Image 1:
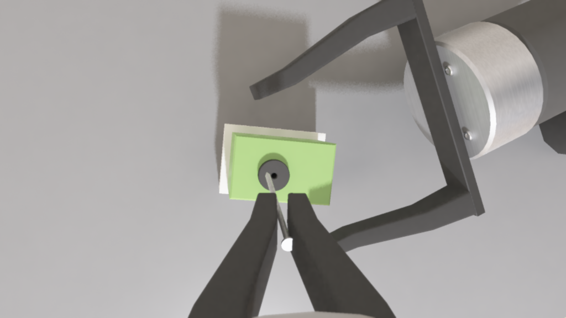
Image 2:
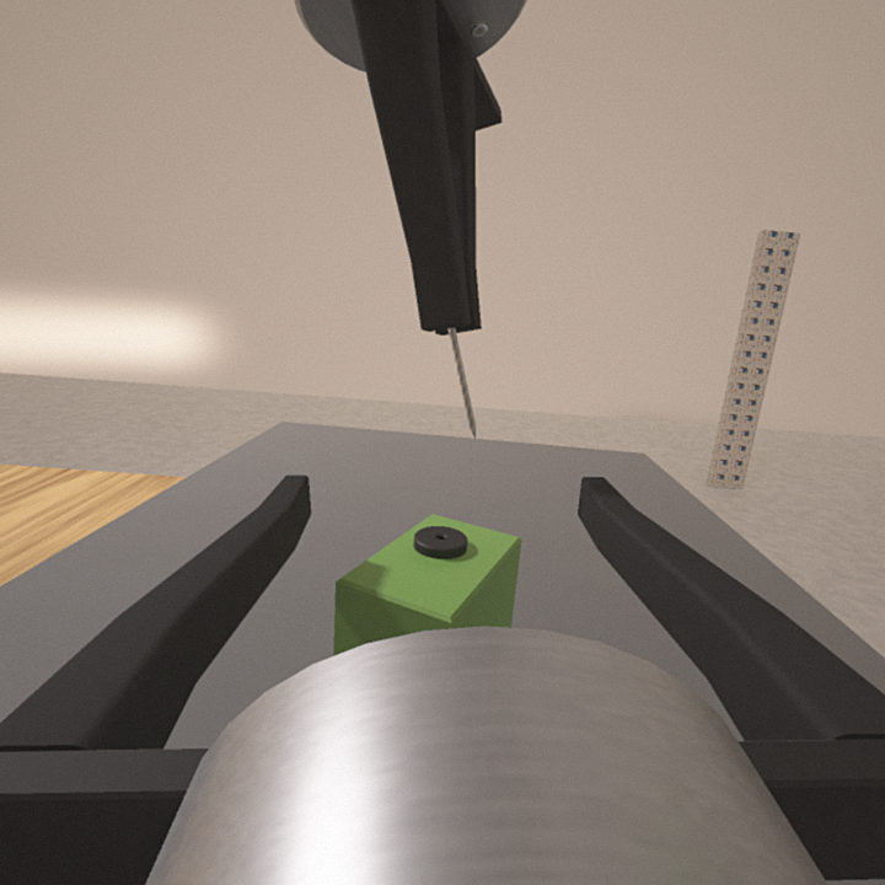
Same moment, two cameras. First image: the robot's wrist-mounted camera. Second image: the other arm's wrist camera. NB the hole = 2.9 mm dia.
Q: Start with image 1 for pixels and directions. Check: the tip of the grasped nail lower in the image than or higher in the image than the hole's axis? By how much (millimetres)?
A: Higher, 5.6 mm
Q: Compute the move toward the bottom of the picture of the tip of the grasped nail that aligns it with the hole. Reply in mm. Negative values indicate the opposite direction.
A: 5.6
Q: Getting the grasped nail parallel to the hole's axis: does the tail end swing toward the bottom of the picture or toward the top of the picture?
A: Up
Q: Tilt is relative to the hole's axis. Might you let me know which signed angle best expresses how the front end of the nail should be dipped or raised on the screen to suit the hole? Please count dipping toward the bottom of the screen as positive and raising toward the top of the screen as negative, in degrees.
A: +18°
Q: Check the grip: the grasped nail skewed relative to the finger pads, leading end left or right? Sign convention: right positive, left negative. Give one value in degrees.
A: -8
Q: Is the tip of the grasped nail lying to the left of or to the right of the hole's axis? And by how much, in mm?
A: Left, 7.5 mm
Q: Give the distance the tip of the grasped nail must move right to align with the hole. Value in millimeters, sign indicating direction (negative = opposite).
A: 7.5
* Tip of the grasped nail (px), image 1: (266, 172)
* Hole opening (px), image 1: (274, 175)
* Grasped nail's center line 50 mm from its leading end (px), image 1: (287, 238)
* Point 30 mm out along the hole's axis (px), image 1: (283, 185)
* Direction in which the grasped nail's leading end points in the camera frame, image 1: [-0.16, -0.39, 0.91]
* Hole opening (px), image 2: (441, 536)
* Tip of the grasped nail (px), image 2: (475, 438)
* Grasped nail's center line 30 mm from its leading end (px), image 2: (453, 338)
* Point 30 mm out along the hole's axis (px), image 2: (448, 440)
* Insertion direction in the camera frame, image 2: [-0.08, 0.97, 0.24]
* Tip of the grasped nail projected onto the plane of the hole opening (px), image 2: (466, 531)
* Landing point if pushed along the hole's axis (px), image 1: (259, 164)
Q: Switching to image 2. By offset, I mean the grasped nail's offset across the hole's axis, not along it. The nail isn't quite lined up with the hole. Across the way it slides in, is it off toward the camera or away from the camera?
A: away
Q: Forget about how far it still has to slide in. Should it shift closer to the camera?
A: Yes
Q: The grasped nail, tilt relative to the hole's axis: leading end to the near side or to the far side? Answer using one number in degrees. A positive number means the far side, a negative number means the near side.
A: -5
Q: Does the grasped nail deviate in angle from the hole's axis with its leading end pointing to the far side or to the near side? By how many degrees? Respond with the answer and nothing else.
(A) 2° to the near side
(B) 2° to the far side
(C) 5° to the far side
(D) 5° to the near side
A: D
